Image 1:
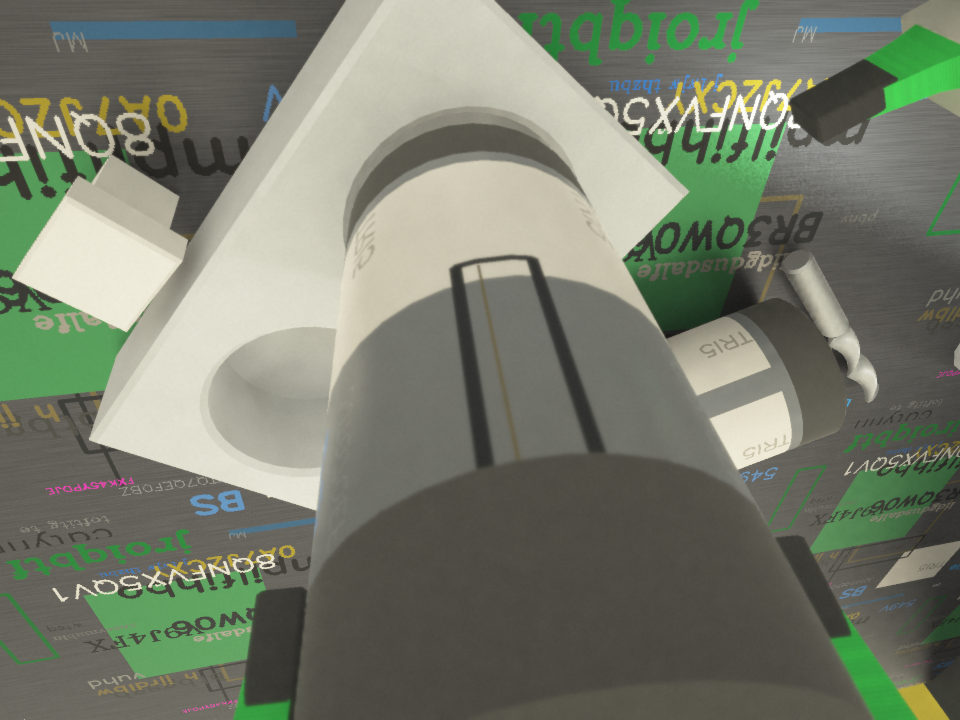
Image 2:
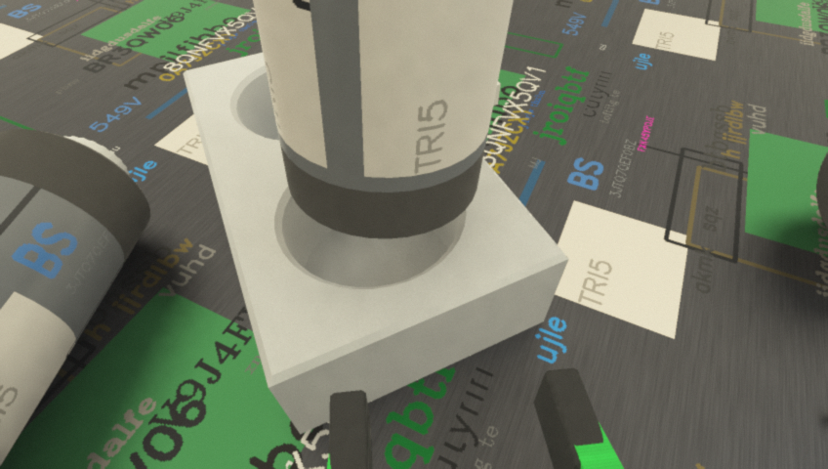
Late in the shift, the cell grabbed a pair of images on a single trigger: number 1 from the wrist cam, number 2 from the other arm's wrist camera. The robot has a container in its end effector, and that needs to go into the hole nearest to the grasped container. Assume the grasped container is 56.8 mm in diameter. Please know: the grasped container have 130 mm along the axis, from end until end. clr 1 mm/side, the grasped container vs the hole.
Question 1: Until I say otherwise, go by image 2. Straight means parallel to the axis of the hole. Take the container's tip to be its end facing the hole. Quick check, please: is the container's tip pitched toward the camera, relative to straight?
Yes
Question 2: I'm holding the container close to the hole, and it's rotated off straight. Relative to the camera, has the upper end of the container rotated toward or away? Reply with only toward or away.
away
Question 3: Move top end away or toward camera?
toward
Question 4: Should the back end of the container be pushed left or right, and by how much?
Left, 4°
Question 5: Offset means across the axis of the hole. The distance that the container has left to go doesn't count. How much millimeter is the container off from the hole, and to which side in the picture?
5.3 mm to the right
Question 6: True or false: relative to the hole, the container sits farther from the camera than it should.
False
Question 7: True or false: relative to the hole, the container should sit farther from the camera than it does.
True
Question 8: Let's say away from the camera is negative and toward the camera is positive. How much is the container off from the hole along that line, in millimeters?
+1.0 mm
